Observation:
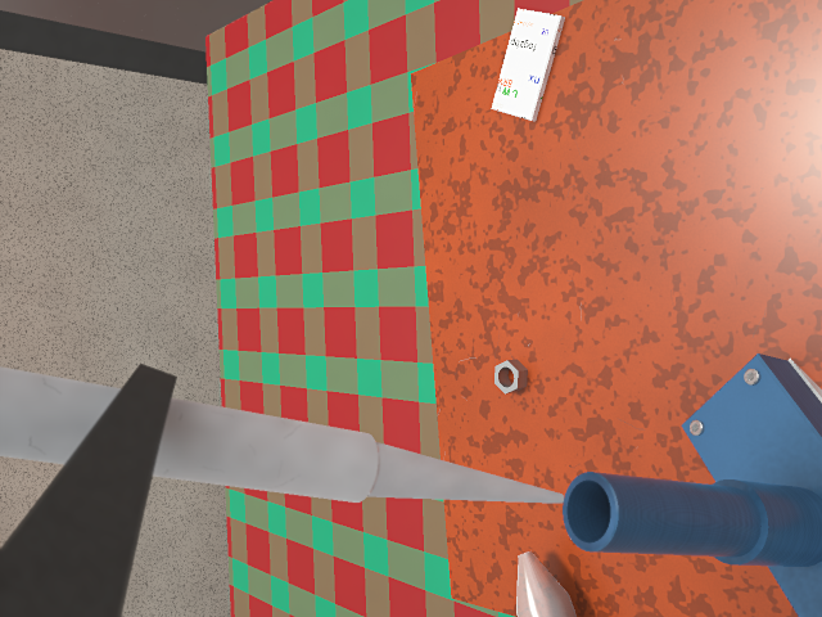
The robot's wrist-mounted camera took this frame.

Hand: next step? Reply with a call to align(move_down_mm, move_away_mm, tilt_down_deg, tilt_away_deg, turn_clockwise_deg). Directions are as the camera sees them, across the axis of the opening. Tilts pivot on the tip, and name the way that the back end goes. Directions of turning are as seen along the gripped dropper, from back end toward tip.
align(2.4, 0.8, 3, 0, 0)
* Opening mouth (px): (588, 511)
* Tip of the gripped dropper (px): (560, 498)
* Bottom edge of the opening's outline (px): (587, 542)
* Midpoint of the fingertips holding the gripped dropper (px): (141, 415)
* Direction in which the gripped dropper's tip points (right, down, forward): [0.85, 0.23, 0.48]
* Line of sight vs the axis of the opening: 46°
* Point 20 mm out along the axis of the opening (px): (522, 506)
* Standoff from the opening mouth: 9.4 mm
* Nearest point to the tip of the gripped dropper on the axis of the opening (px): (558, 509)
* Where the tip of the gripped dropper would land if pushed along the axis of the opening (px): (590, 501)
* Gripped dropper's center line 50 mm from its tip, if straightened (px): (369, 483)
